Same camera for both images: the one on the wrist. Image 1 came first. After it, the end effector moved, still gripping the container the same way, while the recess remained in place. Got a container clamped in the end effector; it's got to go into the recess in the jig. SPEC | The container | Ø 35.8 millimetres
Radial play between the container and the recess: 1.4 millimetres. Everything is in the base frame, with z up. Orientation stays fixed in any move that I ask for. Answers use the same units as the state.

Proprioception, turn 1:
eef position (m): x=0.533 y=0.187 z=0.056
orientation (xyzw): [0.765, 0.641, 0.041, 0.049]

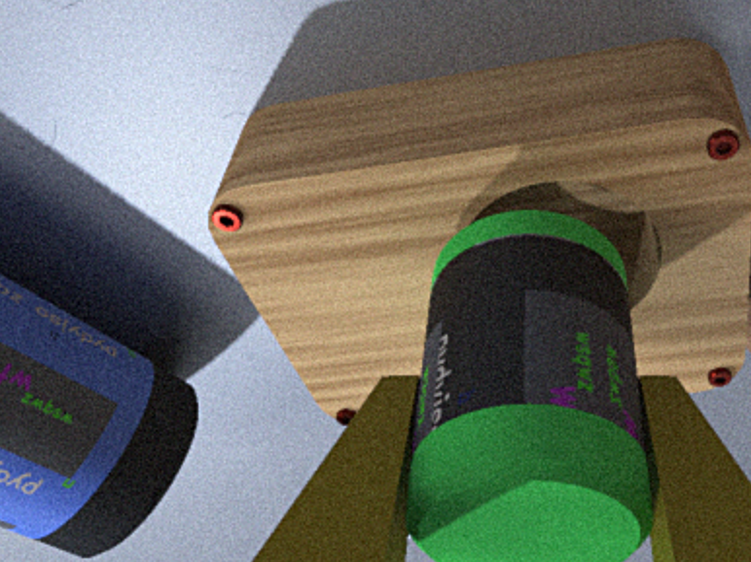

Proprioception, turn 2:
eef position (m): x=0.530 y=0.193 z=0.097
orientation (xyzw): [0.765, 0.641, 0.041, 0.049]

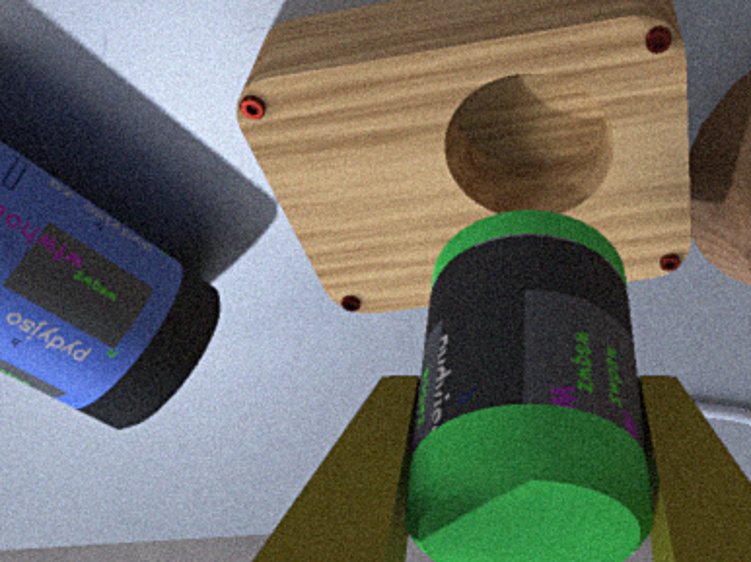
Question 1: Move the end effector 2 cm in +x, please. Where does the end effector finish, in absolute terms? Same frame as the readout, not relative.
x=0.550 y=0.193 z=0.097

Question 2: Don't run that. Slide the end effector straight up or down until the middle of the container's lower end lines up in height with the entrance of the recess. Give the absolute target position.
x=0.530 y=0.193 z=0.052
